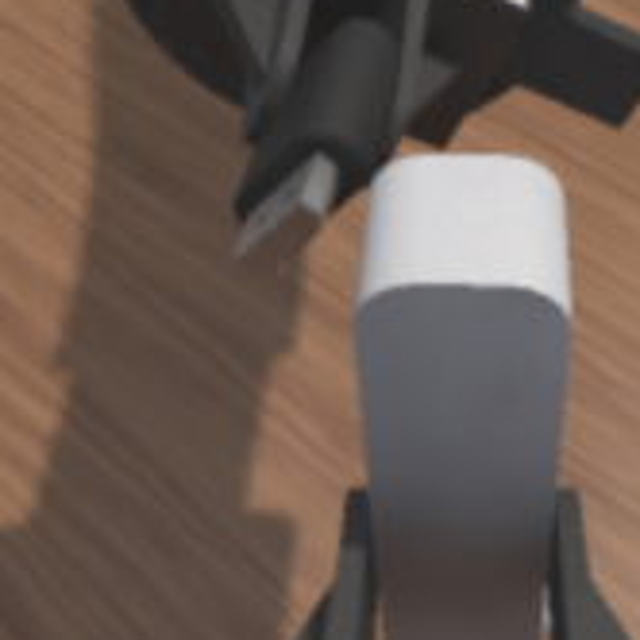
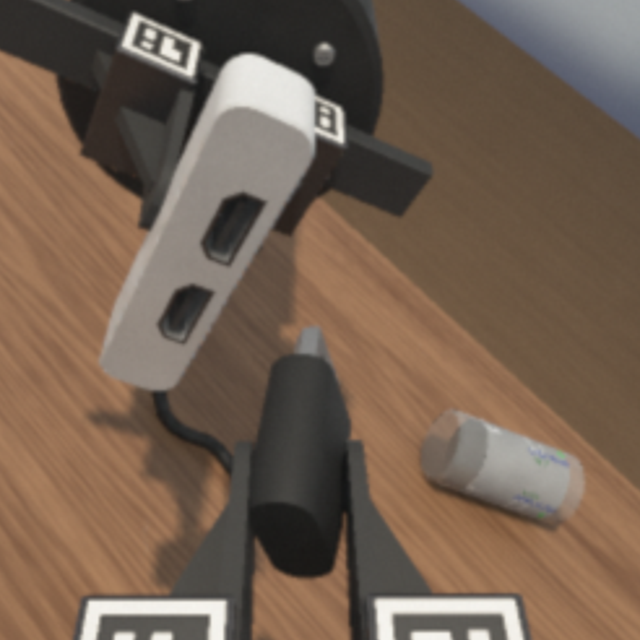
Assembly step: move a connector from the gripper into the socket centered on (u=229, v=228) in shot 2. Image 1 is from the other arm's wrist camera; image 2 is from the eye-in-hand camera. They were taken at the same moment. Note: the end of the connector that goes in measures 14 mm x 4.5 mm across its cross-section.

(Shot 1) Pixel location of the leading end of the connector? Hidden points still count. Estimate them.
(280, 243)

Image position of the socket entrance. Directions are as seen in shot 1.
(445, 341)

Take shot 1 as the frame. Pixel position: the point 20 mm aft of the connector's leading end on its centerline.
(318, 138)

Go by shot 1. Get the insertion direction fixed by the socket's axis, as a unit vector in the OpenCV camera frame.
[-0.02, 0.72, -0.69]

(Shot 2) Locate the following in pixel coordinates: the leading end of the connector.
(317, 356)

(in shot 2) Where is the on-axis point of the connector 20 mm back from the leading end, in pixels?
(304, 451)

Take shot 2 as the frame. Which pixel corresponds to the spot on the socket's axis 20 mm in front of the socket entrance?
(218, 307)

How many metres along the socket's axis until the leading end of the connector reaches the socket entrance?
0.0186 m

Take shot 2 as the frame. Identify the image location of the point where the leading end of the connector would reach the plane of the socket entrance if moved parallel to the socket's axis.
(317, 282)

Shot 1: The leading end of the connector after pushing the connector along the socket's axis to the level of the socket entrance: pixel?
(256, 365)

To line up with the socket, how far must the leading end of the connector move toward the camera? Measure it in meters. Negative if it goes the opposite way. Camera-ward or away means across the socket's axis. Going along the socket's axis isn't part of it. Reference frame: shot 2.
0.0113

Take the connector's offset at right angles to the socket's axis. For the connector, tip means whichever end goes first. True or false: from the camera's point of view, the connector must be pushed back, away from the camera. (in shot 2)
False

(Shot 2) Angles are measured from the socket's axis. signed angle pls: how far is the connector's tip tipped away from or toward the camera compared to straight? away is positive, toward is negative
+2°

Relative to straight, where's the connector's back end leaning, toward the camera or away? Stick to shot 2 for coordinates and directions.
It's leaning toward the camera.

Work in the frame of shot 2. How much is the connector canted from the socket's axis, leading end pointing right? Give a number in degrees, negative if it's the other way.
6

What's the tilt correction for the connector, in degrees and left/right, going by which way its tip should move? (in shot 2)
6° left

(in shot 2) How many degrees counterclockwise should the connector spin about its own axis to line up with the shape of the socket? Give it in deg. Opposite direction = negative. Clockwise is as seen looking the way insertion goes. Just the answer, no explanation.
-42

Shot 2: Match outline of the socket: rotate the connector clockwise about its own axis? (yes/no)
yes

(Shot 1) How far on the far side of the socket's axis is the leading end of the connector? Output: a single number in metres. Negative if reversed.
0.0071

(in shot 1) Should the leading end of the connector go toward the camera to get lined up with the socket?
yes
